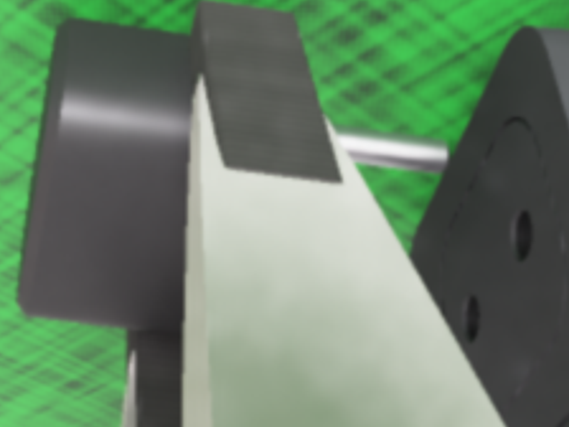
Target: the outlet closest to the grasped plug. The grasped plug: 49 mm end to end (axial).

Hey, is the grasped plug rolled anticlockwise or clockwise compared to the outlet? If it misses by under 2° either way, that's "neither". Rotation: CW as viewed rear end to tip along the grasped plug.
anticlockwise
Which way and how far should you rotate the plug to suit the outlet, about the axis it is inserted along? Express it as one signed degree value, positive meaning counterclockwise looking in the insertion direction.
-17°
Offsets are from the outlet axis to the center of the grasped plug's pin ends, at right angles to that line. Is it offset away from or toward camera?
Away
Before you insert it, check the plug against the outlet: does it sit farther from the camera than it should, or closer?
Farther
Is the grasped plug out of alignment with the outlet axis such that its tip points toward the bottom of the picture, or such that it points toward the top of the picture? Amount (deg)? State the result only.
down, 3°
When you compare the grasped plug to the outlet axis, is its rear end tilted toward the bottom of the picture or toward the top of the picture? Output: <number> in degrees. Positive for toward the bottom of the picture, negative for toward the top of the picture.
-3
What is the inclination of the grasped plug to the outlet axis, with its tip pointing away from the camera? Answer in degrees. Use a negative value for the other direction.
4
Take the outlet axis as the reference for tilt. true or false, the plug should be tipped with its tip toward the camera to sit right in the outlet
true
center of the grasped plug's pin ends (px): (420, 217)
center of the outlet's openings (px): (494, 277)
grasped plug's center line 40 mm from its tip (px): (110, 175)
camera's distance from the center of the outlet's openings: 14.9 cm
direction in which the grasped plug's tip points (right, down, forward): [0.99, 0.14, 0.08]
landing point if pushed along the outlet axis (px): (483, 223)
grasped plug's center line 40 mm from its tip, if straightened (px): (107, 190)
